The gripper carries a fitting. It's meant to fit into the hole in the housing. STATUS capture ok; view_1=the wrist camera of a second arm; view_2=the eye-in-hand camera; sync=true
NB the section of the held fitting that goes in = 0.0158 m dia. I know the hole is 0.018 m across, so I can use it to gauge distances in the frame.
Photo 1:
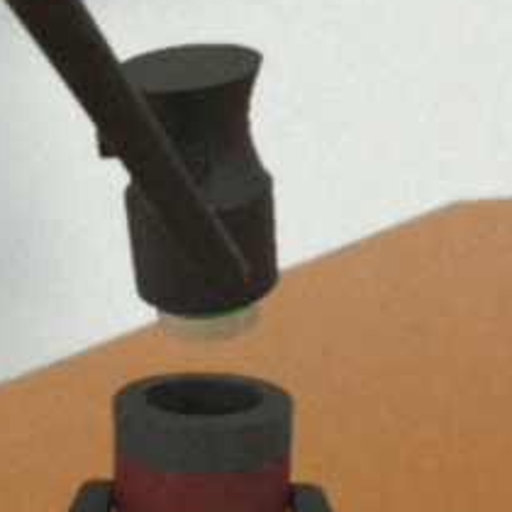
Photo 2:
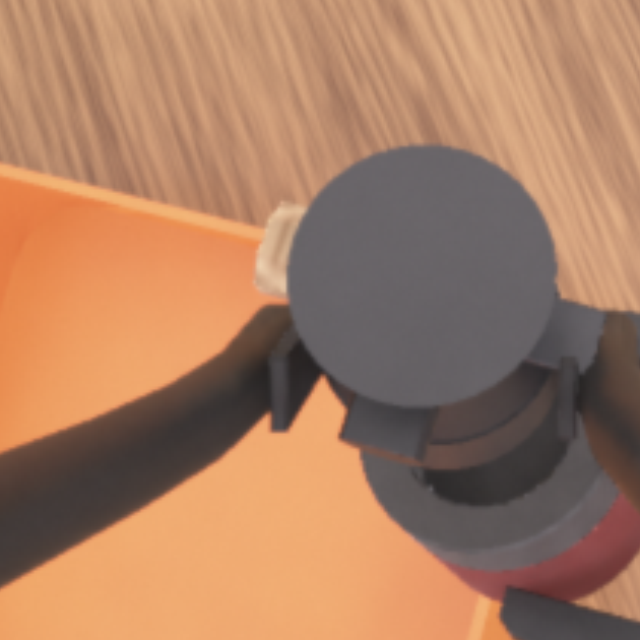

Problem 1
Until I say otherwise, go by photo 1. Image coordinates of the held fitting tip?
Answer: (210, 317)
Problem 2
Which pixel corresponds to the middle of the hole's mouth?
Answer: (202, 396)
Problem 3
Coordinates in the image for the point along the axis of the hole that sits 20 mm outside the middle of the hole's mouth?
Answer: (205, 266)
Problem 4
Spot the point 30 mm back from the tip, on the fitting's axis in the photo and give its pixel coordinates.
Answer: (191, 121)
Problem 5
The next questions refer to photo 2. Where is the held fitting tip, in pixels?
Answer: (453, 367)
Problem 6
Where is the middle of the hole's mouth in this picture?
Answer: (487, 418)
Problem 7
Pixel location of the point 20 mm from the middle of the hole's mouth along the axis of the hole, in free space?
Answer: (429, 347)
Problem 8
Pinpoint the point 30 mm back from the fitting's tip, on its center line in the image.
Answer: (429, 295)
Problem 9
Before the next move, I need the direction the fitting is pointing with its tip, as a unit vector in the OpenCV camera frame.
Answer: [-0.02, 0.29, 0.96]
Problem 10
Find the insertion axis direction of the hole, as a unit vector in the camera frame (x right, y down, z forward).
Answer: [0.20, 0.44, 0.88]
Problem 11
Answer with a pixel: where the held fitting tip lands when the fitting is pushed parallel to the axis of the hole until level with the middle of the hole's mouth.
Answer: (487, 409)
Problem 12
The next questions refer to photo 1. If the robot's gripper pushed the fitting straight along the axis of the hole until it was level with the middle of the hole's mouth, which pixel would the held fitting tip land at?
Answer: (208, 396)
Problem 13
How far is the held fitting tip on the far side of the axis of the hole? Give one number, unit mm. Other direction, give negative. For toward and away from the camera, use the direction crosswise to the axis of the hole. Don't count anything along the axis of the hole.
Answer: 0.2
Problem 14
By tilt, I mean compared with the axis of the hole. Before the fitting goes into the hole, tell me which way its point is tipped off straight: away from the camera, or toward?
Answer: Away
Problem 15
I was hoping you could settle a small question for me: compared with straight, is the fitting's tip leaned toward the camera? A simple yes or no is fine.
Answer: No
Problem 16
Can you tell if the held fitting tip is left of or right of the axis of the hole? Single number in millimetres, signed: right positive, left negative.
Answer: 0.9
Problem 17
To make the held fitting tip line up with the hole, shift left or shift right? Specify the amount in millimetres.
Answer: Left, 0.9 mm
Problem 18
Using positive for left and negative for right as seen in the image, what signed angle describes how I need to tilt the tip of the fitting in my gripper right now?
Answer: 6°
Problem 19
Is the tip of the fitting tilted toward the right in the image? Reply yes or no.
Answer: yes
